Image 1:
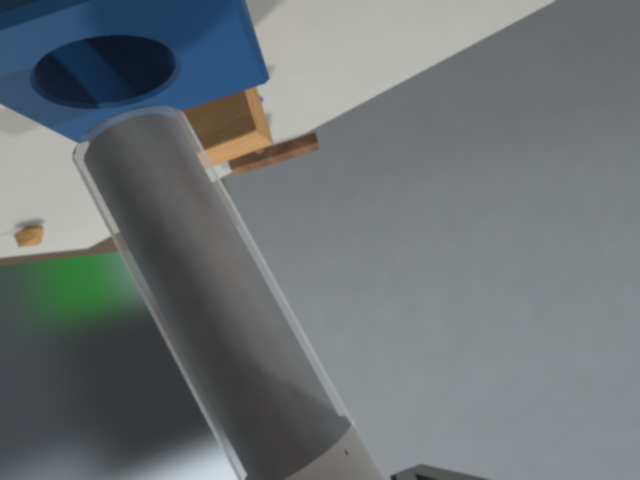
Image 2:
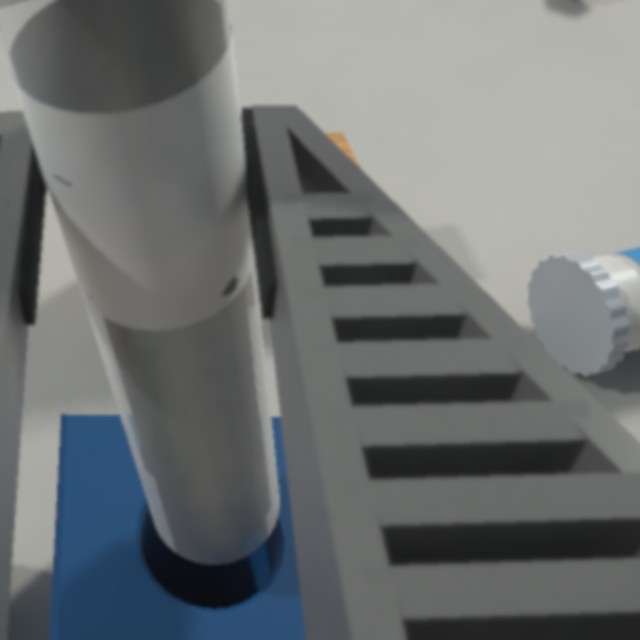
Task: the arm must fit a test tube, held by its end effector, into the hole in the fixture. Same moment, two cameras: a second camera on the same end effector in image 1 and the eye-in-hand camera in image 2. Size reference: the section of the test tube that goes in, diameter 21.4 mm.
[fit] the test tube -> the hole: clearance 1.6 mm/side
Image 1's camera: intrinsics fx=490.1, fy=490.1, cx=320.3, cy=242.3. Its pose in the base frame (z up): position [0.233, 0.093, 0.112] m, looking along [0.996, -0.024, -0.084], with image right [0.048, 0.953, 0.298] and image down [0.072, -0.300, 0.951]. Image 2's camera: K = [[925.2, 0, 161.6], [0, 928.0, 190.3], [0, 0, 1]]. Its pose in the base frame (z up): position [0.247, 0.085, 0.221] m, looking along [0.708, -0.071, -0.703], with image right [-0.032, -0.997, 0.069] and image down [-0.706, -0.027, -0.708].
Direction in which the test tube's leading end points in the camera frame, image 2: [0.14, 0.70, 0.70]
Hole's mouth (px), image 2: [210, 535]
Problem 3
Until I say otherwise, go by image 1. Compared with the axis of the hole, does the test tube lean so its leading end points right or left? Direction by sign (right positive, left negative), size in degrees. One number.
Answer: -11
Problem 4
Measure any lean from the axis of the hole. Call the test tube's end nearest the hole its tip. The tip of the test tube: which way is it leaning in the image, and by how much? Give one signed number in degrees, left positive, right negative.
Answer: 11°
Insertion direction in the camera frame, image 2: [-0.07, 0.71, 0.70]
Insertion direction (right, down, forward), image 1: [-0.30, -0.95, 0.08]
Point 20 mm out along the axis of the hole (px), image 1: [139, 177]
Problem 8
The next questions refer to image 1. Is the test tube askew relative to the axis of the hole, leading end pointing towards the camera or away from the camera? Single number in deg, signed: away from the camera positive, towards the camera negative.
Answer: 4
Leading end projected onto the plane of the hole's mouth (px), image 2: [208, 535]
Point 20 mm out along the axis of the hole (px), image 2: [223, 480]
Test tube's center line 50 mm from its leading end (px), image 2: [178, 325]
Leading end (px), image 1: [129, 136]
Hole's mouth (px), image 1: [110, 76]
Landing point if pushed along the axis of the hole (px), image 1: [112, 76]
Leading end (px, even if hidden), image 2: [215, 503]
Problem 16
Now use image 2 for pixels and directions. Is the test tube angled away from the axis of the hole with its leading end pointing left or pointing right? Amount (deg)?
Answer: Right, 11 deg
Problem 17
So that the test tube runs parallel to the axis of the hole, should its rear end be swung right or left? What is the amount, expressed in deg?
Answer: Right, 11 deg
